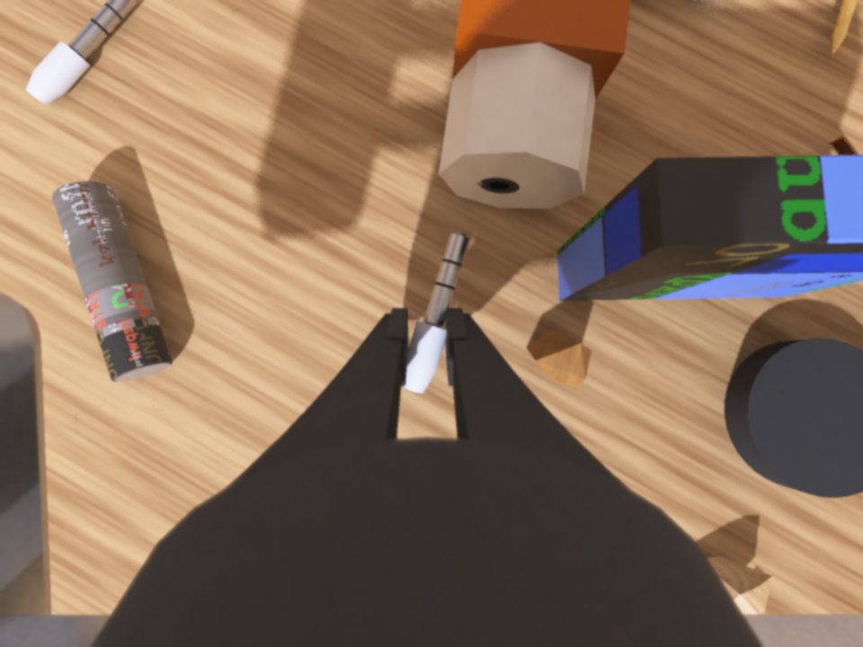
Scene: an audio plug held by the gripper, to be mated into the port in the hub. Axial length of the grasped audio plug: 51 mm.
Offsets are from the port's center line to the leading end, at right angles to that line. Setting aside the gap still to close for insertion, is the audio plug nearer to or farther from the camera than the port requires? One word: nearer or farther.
nearer
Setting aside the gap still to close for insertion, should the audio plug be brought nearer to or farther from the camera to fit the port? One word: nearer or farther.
farther
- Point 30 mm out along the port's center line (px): (486, 277)
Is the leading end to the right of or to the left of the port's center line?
Left
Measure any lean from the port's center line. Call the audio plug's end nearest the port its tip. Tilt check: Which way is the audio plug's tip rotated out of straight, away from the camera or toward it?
The tip is rotated 7° toward the camera.
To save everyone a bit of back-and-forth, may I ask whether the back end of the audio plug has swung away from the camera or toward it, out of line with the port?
Away
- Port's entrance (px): (499, 185)
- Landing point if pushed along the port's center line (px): (468, 179)
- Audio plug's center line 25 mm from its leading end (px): (437, 310)
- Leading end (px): (461, 233)
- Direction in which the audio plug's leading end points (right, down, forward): [0.29, -0.96, -0.03]
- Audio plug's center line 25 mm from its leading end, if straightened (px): (449, 312)
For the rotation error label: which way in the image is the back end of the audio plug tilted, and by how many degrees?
Left, 9°
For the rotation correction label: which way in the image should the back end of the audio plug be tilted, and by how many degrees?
Right, 9°
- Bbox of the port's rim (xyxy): [488, 181, 510, 190]
